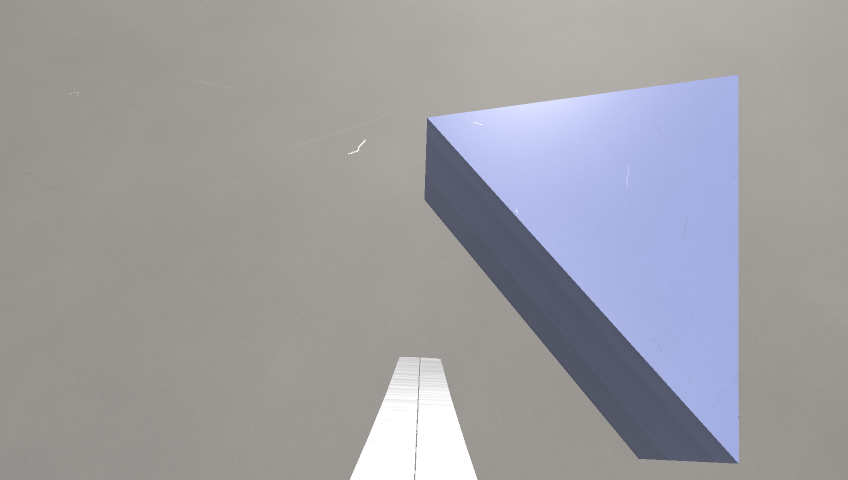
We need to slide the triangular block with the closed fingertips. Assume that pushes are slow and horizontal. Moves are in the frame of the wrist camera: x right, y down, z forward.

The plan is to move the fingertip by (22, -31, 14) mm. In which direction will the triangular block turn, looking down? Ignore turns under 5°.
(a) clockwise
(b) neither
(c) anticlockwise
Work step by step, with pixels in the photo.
The push goes from (419, 365) to (510, 222).
In the photo, it goes mostly up.
The center of mass is at (595, 230). Projected to the push's height, it's at (584, 244).
The push's line passes left of the center of mass.
Pushing up, left of the center of mass, turns it clockwise.
Answer: a

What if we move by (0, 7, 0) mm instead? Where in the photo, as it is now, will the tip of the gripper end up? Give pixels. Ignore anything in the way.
(419, 397)

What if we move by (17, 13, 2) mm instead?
(497, 420)

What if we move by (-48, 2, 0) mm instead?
(195, 375)
